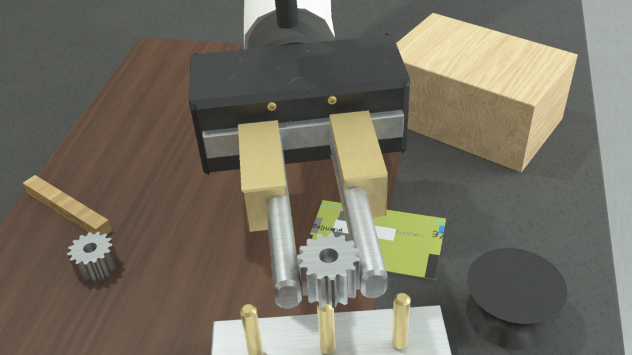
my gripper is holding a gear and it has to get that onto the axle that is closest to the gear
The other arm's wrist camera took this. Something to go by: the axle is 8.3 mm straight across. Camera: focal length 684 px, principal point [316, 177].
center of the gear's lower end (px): [330, 283]
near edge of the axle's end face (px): [325, 307]
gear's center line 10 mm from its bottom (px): [329, 269]
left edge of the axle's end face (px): [319, 303]
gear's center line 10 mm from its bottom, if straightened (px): [329, 269]
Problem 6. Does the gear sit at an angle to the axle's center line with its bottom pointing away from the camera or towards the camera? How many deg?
0°
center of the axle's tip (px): [325, 303]
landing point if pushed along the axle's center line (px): [331, 317]
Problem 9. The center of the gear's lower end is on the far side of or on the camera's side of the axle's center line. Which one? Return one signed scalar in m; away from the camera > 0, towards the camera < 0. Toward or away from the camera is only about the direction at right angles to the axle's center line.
-0.0091
